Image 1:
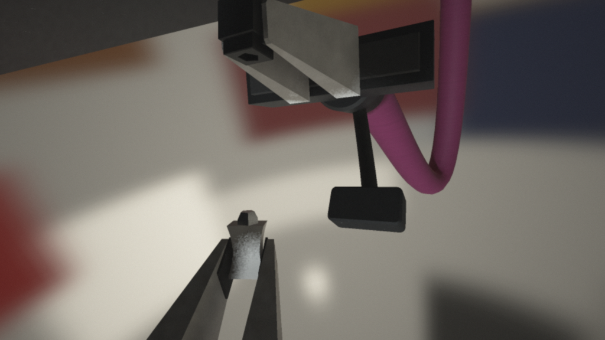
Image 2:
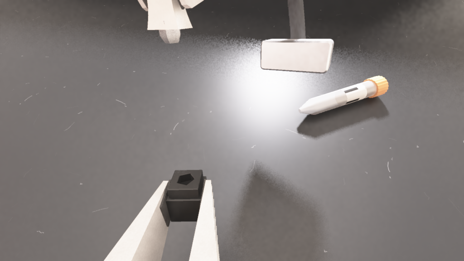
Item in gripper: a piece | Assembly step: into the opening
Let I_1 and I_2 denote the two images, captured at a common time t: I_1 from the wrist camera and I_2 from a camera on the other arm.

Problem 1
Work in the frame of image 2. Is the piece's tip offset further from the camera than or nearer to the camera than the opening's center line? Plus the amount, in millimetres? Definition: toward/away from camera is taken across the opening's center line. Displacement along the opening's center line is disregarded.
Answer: further, 5 mm
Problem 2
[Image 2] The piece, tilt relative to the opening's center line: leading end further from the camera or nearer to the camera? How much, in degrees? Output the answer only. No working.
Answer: further, 1°
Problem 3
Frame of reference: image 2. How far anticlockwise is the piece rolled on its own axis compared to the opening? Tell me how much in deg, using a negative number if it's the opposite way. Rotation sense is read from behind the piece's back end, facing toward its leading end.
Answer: -24
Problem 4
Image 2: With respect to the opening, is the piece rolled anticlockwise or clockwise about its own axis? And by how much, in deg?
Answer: clockwise, 24°
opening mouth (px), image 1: [249, 57]
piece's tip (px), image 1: [247, 211]
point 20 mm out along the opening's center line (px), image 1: [249, 101]
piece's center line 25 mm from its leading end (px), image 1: [248, 267]
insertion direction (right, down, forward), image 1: [-0.01, -1.00, -0.02]
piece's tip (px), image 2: [172, 42]
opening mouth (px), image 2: [185, 178]
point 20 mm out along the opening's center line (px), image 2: [180, 149]
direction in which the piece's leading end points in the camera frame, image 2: [0.04, 0.87, 0.48]
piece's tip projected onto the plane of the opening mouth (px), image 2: [193, 171]
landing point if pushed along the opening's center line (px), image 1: [245, 51]
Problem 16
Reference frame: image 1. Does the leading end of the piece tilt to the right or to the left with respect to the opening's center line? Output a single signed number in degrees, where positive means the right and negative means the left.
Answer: 0
